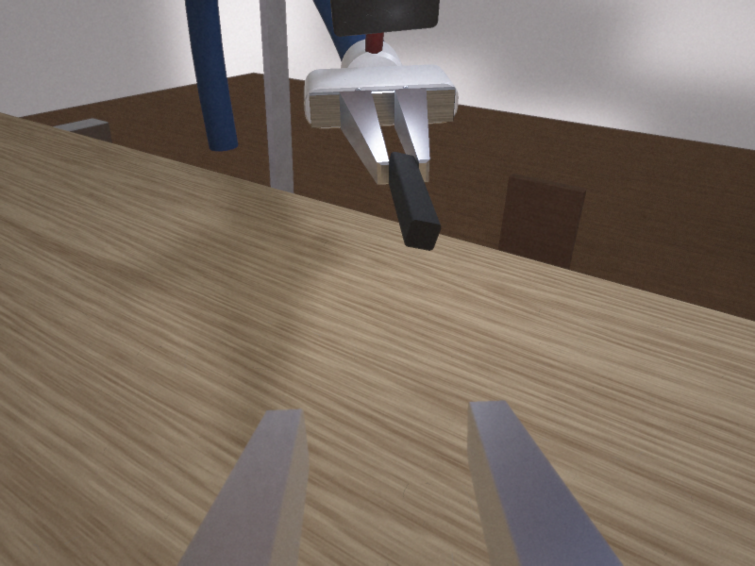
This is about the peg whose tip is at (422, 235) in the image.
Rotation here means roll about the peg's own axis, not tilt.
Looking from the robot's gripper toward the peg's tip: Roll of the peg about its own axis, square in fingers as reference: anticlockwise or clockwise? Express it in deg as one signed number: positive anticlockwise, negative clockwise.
15
